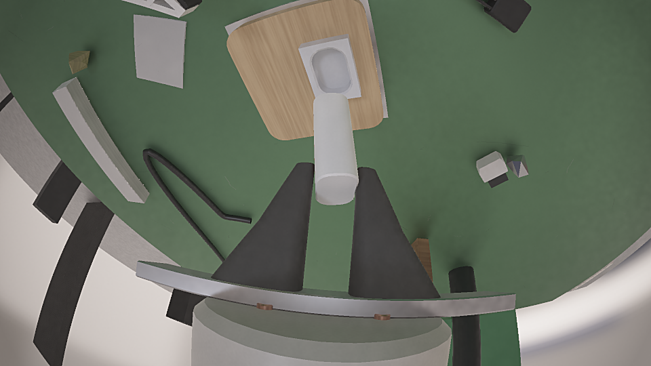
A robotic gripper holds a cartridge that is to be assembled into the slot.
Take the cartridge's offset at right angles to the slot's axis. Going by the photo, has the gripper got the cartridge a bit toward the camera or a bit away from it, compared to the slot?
A bit away from the camera, 4.5 mm.
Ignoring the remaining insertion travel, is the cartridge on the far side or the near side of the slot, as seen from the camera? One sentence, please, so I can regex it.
It is on the far side.
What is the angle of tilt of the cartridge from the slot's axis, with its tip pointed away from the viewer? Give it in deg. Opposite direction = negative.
-11
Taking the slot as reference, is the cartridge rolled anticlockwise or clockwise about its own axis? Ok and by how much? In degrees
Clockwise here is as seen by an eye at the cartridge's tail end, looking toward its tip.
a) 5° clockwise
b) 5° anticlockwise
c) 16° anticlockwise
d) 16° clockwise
d
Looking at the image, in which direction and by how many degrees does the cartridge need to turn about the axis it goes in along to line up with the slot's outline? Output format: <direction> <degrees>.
counterclockwise 16
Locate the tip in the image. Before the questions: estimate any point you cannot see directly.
(330, 112)
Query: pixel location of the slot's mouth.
(331, 73)
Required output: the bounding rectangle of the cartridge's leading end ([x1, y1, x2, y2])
[314, 93, 346, 129]
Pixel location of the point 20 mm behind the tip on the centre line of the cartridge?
(333, 150)
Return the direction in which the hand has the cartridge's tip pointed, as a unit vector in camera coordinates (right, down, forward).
[-0.05, -0.89, 0.45]
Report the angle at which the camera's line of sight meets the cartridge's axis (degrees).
46°
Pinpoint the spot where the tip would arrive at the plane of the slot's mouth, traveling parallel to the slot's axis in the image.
(334, 81)
